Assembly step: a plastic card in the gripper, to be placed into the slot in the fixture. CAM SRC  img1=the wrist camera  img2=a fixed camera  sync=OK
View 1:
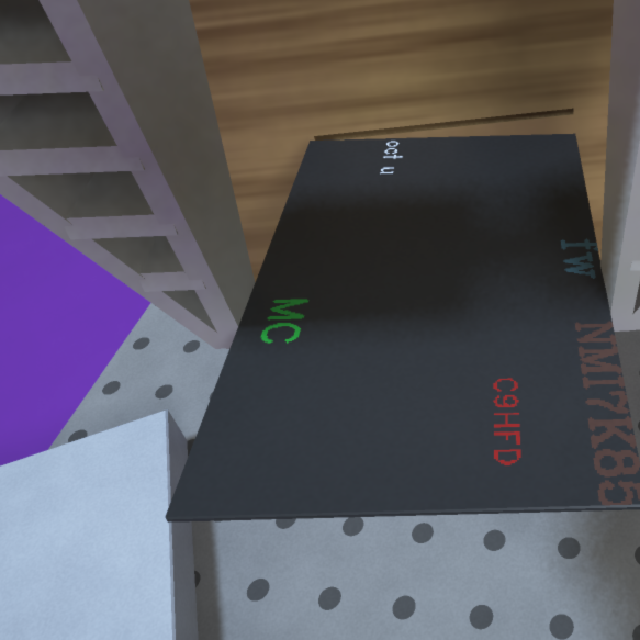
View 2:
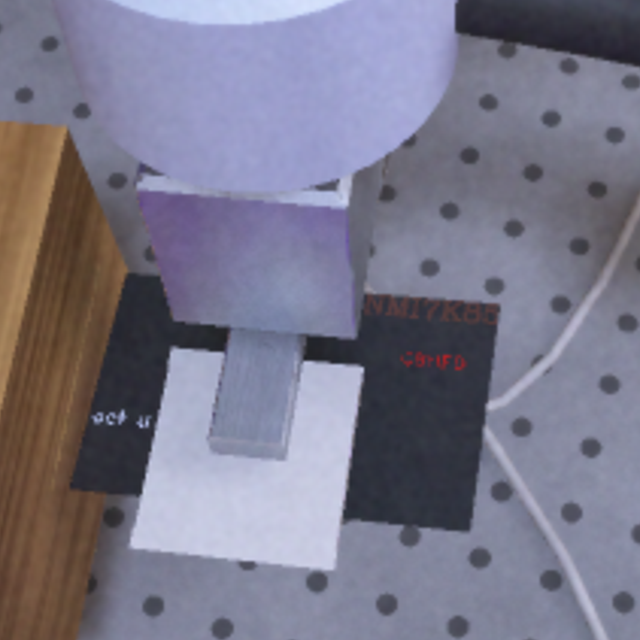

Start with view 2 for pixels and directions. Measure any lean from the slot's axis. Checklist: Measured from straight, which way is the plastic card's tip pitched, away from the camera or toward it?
The tip is pitched 4° away from the camera.
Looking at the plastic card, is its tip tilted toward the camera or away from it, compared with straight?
away
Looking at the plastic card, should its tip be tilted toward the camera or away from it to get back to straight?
toward
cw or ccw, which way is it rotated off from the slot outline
cw
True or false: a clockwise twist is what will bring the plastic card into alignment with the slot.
False
